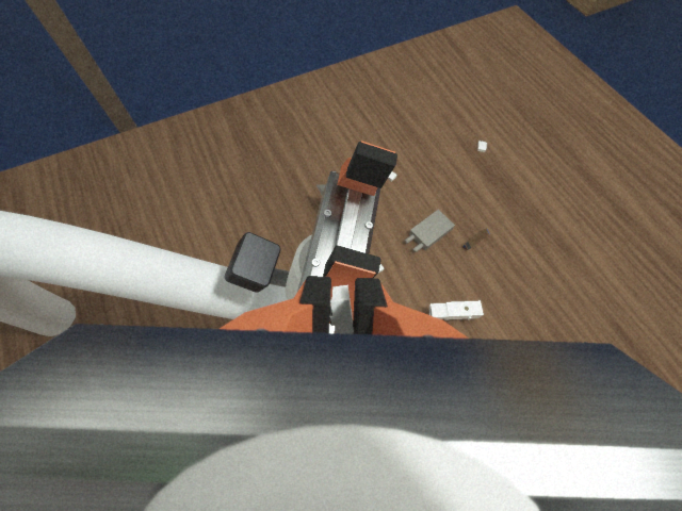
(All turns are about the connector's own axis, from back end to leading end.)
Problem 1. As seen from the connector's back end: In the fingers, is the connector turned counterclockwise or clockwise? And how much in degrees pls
counterclockwise, 10°

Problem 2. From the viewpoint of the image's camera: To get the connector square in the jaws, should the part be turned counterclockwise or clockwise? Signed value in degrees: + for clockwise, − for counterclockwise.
10

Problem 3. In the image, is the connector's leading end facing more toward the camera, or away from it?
away

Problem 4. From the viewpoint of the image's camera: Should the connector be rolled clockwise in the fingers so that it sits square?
yes

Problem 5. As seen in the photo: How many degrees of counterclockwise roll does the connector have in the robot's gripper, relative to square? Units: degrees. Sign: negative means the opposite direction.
10
